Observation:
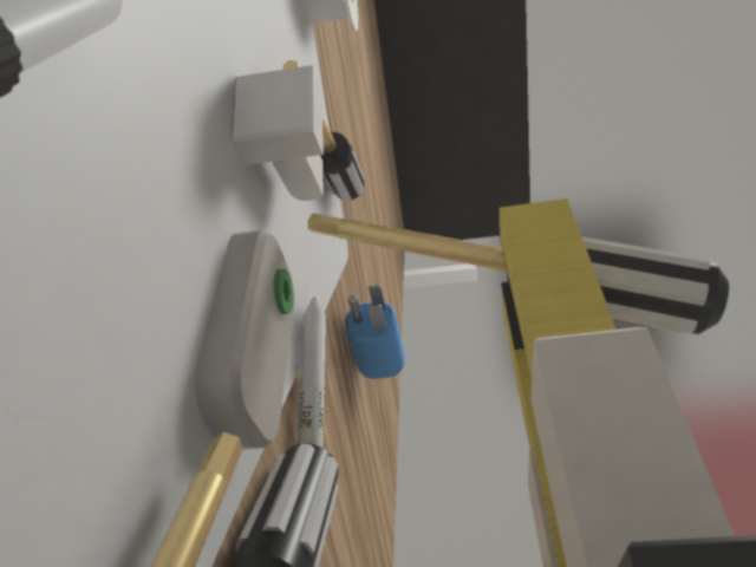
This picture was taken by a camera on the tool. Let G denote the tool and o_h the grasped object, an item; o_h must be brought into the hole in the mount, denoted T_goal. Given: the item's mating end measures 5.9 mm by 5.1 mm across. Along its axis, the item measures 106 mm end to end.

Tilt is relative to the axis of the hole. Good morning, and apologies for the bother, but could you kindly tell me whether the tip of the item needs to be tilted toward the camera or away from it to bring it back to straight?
Toward
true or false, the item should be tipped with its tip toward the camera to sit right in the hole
true
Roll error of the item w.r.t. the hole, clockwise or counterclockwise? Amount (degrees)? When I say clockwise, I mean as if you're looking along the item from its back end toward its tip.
Unclear from this view: somewhere between 6.0 degrees clockwise and 22.0 degrees counterclockwise. A closer look or another angle would help.
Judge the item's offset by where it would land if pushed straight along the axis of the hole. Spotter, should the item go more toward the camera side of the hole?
Yes
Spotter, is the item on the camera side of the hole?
No
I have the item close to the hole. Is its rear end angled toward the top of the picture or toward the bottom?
Bottom
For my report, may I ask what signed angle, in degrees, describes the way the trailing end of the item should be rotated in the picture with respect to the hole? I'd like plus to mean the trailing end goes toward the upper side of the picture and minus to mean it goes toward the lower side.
+16.7°
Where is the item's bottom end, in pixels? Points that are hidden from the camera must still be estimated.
(311, 222)
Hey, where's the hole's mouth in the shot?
(286, 291)
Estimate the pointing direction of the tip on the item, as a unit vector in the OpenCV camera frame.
[-0.93, -0.21, 0.32]
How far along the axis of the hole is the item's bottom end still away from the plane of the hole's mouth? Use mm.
4.8 mm
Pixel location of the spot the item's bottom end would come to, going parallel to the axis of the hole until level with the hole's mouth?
(295, 224)
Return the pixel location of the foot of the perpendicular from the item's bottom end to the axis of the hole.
(304, 289)
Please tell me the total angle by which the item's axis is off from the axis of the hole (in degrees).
21.6
